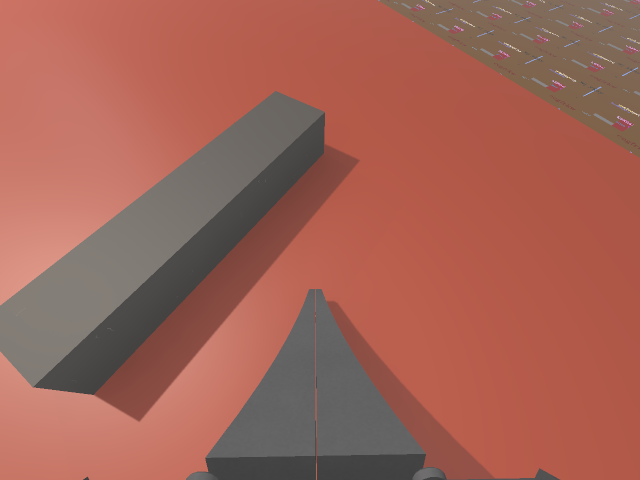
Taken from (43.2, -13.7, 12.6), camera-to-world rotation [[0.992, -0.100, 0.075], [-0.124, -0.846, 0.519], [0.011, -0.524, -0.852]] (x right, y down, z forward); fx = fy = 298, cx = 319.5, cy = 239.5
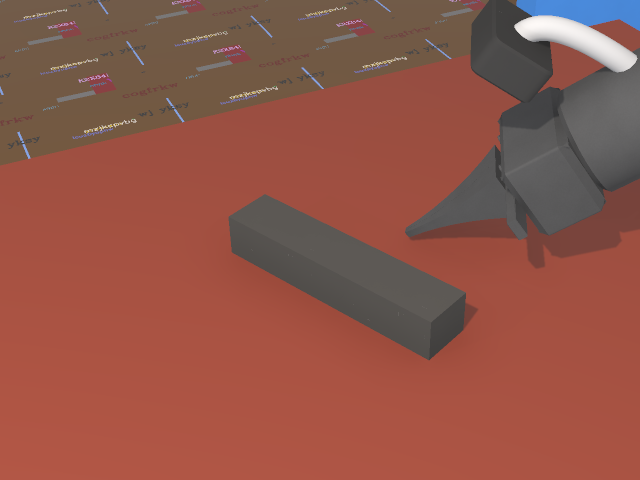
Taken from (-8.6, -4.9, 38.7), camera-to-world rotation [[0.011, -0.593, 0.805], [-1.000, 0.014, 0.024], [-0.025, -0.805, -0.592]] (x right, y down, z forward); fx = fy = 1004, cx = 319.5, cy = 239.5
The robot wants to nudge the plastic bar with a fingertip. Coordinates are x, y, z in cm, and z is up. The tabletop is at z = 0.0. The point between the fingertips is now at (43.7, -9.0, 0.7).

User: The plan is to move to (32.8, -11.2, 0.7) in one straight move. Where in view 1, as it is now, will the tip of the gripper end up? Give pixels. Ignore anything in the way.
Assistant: (17, 385)

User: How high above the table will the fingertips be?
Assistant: 0.7 cm

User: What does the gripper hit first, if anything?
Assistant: The plastic bar
